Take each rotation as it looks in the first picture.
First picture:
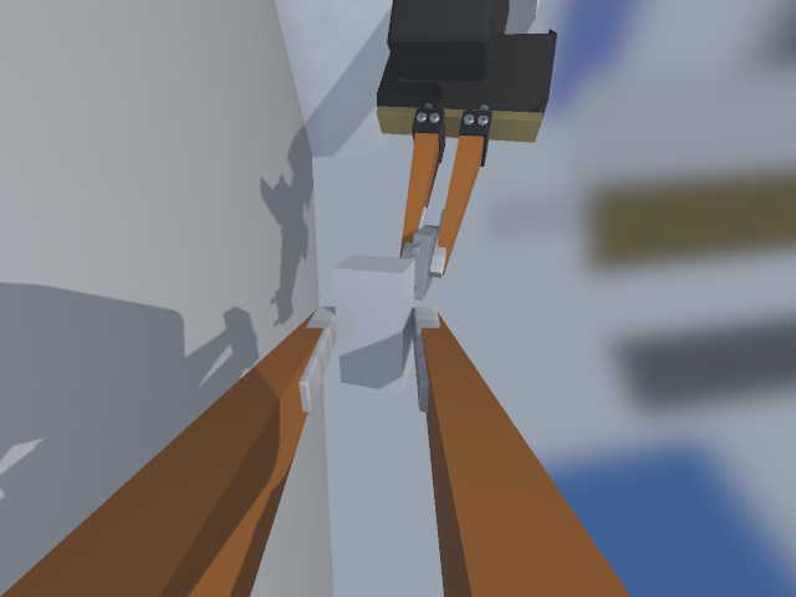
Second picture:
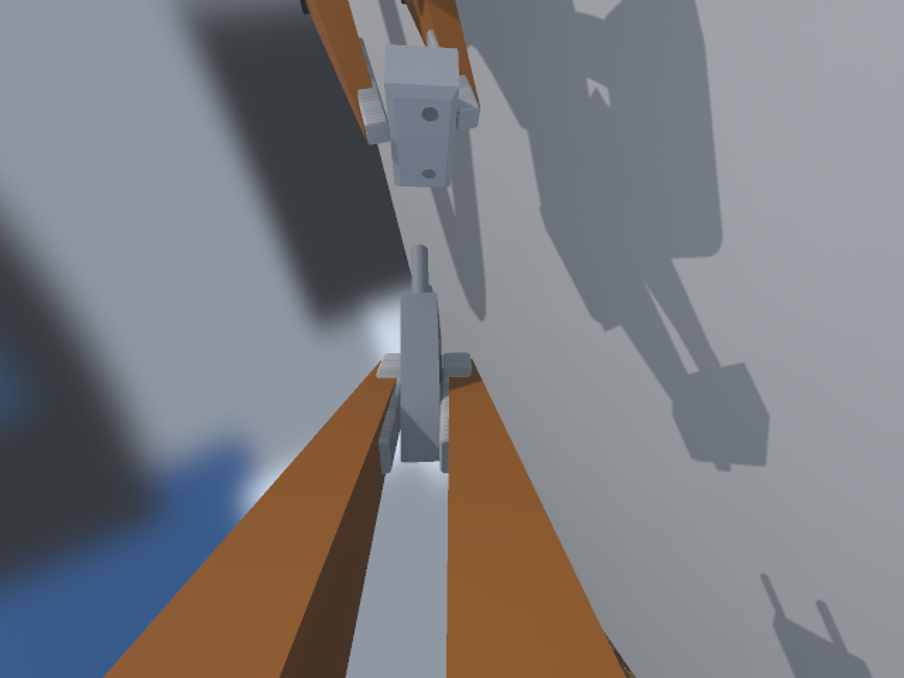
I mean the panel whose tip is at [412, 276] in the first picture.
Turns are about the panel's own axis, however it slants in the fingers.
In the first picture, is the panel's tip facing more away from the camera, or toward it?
toward
